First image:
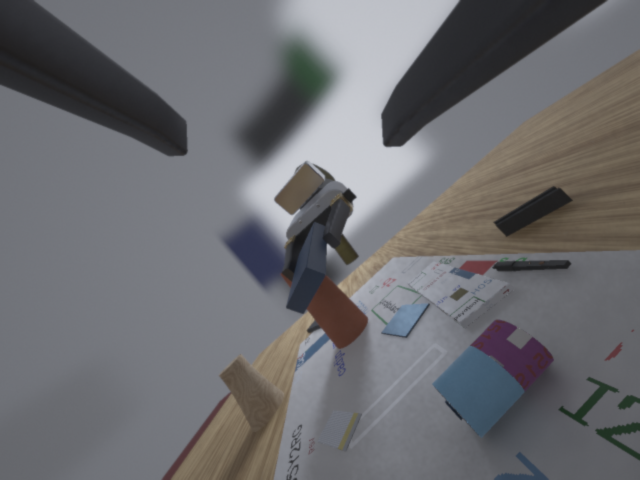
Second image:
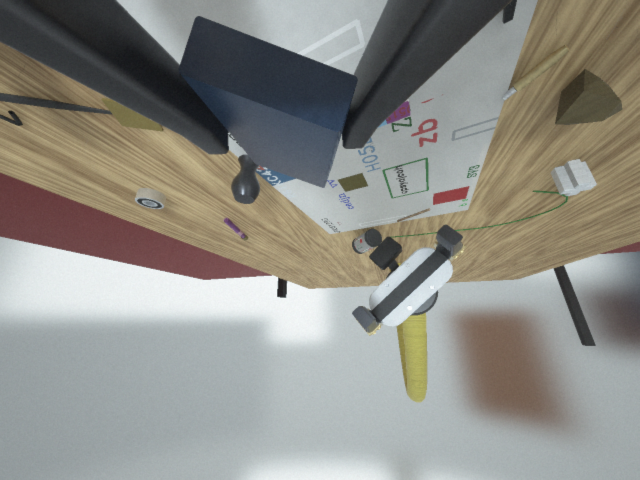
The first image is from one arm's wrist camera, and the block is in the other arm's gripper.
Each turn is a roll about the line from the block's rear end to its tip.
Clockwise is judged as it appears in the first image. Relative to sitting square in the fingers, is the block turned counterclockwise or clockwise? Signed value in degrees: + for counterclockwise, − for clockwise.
+22
